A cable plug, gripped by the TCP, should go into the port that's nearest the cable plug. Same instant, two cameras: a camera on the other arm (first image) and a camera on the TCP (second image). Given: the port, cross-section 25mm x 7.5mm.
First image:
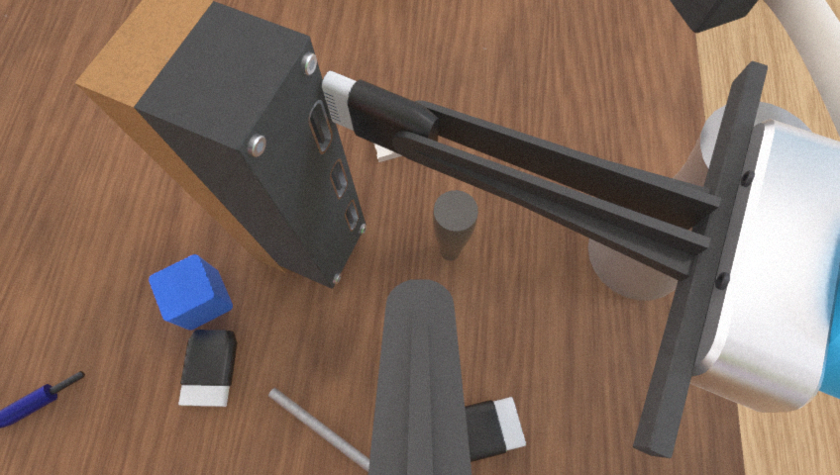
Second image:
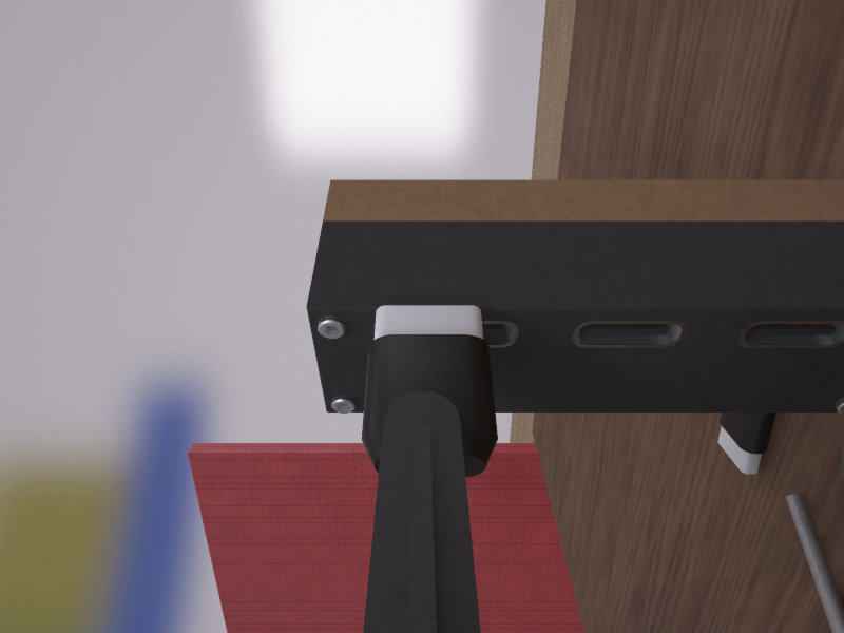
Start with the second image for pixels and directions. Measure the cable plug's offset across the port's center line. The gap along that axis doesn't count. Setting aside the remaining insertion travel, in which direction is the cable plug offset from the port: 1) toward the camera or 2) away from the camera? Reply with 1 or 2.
1
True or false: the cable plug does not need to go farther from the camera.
False
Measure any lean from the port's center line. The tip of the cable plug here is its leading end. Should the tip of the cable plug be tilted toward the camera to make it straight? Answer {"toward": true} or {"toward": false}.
{"toward": false}
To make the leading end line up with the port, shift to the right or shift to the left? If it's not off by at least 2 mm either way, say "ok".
Right
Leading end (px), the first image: (331, 97)
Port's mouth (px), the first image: (321, 128)
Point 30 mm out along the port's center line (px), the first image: (396, 158)
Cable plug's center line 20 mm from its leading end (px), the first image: (382, 119)
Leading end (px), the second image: (428, 314)
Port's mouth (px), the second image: (462, 334)
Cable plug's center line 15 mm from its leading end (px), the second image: (429, 365)
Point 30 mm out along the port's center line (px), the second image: (469, 439)
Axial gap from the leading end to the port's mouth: 2 mm
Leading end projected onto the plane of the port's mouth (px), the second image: (428, 309)
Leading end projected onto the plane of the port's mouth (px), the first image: (327, 96)
